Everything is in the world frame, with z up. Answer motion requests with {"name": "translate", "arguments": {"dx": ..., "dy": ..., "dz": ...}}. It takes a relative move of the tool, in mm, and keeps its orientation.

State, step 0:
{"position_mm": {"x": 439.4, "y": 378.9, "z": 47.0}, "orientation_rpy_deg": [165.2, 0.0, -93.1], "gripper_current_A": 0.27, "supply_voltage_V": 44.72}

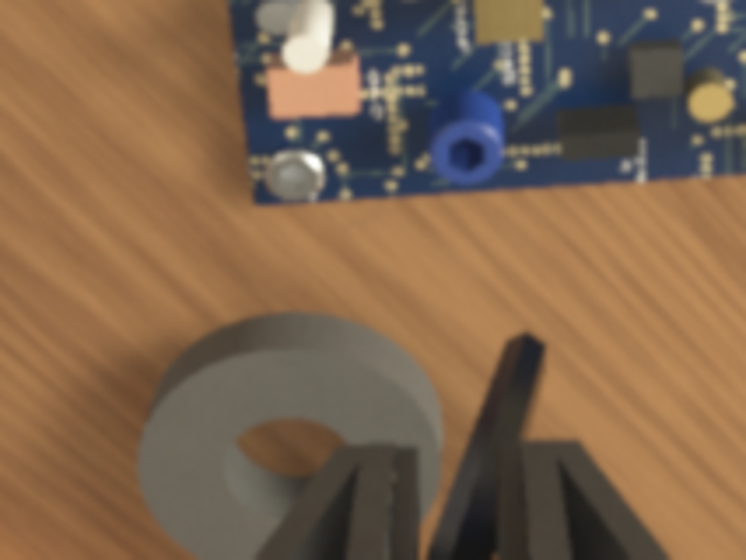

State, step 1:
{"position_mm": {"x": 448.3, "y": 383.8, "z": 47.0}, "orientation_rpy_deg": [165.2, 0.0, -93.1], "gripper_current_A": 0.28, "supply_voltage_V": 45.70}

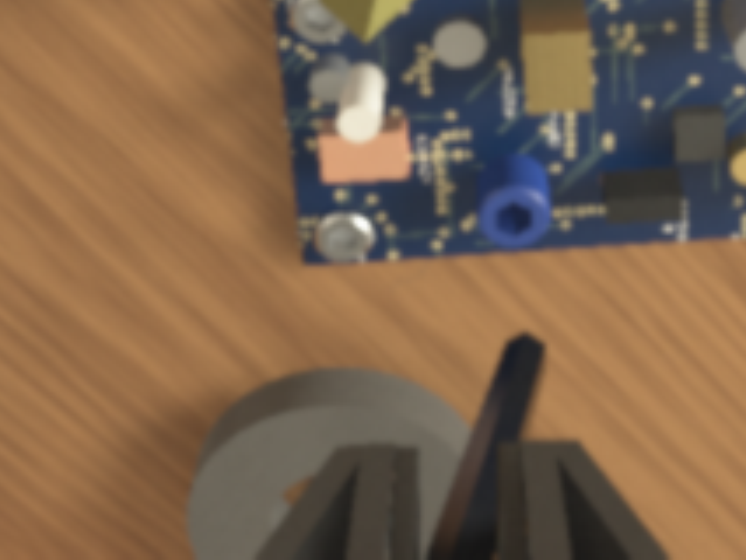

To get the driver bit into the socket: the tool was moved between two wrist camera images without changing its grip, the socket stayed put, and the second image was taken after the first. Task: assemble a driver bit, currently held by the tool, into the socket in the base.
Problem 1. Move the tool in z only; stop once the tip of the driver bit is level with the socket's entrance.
{"name": "translate", "arguments": {"dx": 0.0, "dy": 0.0, "dz": -28.0}}

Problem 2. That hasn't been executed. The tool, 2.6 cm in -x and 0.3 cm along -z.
{"name": "translate", "arguments": {"dx": -26.0, "dy": 0.0, "dz": -3.0}}
